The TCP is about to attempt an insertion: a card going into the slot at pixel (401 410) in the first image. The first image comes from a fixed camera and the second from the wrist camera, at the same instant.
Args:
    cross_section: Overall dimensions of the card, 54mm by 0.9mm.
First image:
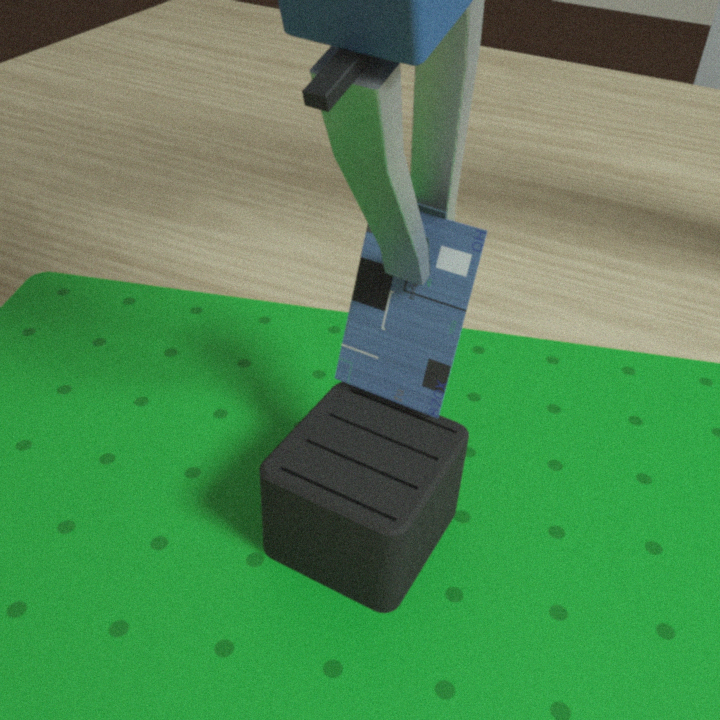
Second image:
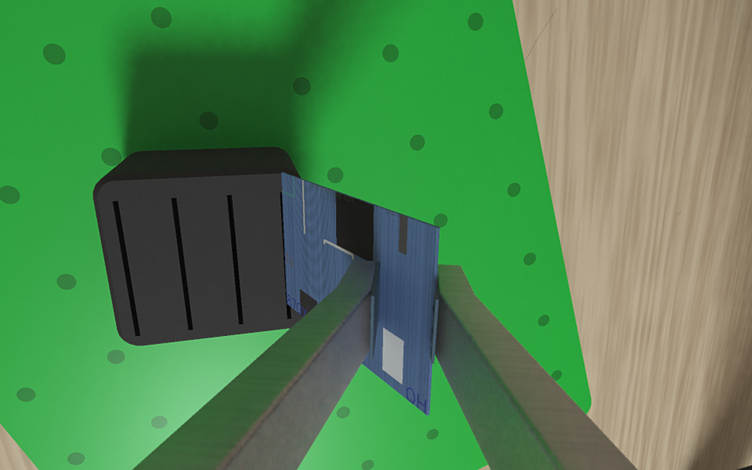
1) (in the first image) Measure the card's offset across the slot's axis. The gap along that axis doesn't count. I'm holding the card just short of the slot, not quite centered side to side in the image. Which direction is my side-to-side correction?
Rightward.
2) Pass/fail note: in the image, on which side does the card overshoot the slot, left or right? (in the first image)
Left
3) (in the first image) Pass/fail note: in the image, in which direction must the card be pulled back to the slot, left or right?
Right
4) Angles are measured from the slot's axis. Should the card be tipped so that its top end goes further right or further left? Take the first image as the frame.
left
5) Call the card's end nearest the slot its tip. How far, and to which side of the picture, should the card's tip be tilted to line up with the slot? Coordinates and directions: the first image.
8° to the right
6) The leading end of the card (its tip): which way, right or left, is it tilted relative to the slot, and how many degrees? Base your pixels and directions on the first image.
Left, 8°
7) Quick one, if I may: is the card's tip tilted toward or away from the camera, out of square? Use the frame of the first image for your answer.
Toward
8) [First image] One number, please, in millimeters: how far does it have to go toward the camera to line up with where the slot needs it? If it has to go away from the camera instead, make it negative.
+3.4 mm
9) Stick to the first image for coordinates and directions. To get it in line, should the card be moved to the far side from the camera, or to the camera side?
To the camera side, 3.4 mm.
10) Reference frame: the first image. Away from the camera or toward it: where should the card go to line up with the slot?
Toward it
